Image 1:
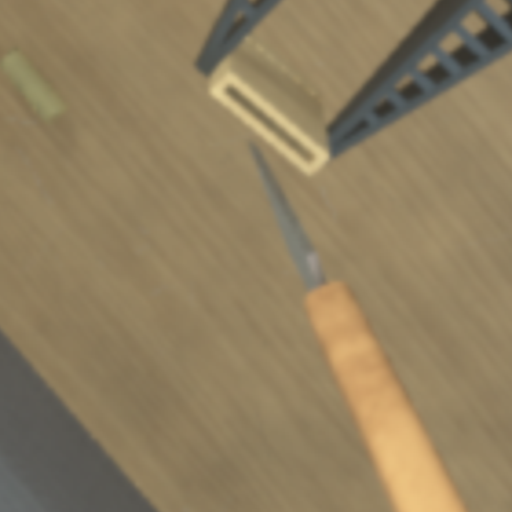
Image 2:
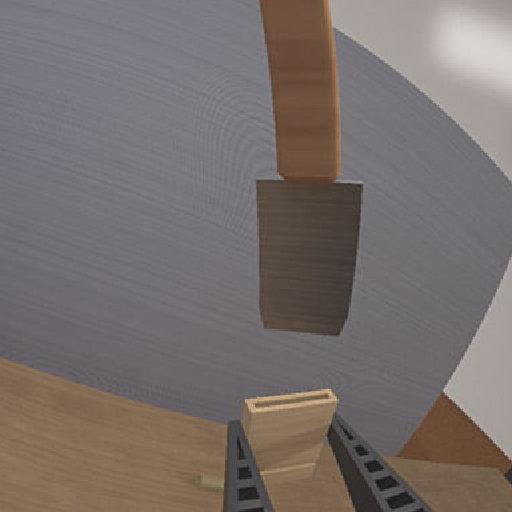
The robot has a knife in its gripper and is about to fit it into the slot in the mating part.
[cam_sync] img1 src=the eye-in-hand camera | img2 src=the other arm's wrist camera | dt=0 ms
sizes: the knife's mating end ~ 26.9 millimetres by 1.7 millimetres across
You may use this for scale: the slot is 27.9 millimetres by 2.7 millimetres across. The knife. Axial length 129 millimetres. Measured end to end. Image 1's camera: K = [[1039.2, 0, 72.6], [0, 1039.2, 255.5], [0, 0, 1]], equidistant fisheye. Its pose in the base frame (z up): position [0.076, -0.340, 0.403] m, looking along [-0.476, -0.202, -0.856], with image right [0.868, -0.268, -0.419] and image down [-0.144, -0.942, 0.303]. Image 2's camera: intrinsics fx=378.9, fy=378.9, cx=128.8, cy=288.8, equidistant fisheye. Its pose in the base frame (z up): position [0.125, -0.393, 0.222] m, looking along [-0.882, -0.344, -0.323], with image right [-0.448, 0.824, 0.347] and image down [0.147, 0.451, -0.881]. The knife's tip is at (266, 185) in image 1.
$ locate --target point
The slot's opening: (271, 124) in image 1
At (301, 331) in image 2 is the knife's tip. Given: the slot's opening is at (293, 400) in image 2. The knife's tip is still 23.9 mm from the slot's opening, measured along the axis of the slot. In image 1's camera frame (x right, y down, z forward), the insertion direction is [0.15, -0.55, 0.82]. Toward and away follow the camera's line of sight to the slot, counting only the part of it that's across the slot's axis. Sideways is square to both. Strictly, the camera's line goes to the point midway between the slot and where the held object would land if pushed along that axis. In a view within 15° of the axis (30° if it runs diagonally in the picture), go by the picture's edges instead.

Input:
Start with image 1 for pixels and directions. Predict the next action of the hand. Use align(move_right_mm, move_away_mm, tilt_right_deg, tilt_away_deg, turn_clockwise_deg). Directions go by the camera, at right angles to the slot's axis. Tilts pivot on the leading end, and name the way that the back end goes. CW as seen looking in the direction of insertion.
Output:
align(1.5, -2.7, -14, 0, -29)

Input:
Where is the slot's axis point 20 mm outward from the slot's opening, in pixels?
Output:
(272, 165)

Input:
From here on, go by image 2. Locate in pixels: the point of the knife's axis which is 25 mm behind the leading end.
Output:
(307, 258)

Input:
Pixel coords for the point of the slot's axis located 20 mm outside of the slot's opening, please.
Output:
(305, 347)

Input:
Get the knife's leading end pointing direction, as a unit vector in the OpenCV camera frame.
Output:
[0.18, 0.84, 0.51]

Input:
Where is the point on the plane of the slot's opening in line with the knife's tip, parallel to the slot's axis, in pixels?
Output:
(287, 395)

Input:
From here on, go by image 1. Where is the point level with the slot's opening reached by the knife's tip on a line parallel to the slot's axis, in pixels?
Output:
(265, 135)

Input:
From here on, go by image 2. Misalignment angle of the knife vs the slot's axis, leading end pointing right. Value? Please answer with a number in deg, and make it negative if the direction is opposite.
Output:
3

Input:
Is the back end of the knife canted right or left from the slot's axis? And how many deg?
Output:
Left, 3°
